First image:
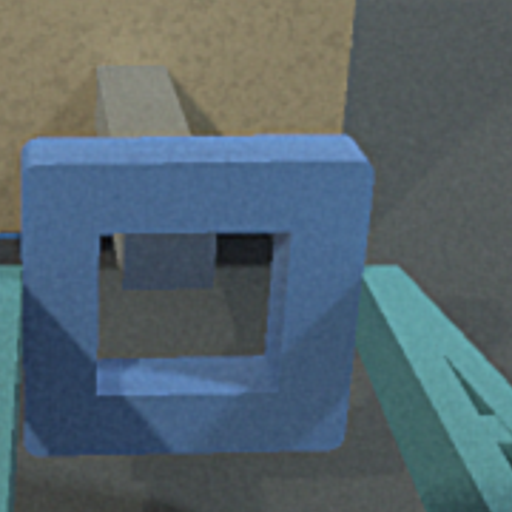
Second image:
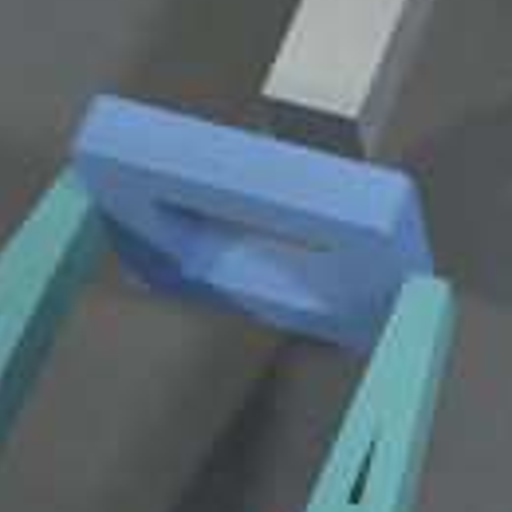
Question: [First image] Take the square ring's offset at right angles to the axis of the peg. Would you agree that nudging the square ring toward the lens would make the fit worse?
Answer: Yes
